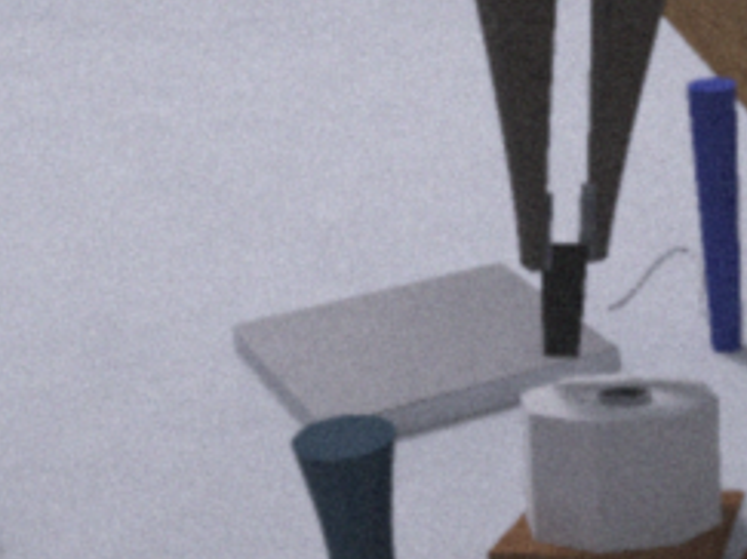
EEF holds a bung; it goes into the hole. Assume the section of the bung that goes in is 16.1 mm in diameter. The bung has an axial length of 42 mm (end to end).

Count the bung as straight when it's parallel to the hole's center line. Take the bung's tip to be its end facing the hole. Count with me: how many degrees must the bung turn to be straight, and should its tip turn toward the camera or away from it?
8.1 degrees, away from the camera.
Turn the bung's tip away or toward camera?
away
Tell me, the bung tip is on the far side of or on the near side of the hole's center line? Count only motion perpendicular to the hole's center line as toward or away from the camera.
Far side
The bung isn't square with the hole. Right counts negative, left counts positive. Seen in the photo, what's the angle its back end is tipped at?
-4.3°
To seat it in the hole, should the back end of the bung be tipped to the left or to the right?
left
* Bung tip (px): (560, 356)
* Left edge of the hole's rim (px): (601, 393)
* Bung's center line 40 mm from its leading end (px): (564, 248)
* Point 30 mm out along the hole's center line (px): (621, 311)
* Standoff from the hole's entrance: 8 mm
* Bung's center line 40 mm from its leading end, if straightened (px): (556, 250)
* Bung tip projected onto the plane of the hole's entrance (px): (561, 377)
